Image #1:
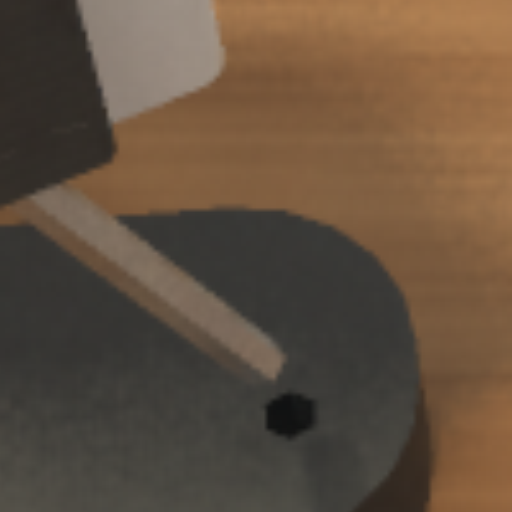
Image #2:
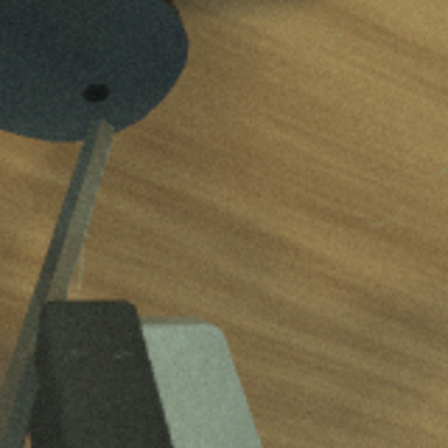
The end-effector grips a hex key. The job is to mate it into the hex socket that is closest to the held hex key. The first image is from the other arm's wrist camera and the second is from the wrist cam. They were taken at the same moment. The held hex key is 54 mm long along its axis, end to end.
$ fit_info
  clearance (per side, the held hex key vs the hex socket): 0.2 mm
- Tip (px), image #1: (266, 366)
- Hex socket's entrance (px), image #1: (290, 414)
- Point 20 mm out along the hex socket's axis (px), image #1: (249, 228)
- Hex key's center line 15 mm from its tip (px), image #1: (111, 250)
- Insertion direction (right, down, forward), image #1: [-0.03, 0.54, 0.84]
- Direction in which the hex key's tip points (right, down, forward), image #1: [0.45, 0.44, 0.78]
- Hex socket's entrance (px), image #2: (96, 93)
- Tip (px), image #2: (101, 129)
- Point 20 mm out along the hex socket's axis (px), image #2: (143, 256)
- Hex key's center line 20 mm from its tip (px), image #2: (60, 260)
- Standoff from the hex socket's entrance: 5.4 mm
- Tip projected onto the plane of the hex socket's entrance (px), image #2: (90, 90)
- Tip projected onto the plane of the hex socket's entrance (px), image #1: (276, 413)
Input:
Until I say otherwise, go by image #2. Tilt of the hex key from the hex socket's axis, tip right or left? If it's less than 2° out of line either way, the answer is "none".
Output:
Right
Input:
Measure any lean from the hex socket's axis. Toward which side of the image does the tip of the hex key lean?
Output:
Right
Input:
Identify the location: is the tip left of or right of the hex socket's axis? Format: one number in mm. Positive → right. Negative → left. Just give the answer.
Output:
-0.5
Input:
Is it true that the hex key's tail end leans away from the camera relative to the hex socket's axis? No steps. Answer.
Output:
No
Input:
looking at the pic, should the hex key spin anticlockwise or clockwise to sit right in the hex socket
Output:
clockwise
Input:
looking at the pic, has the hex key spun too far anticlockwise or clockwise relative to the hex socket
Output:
anticlockwise
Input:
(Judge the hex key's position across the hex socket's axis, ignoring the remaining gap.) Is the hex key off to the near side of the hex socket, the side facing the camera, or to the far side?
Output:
near
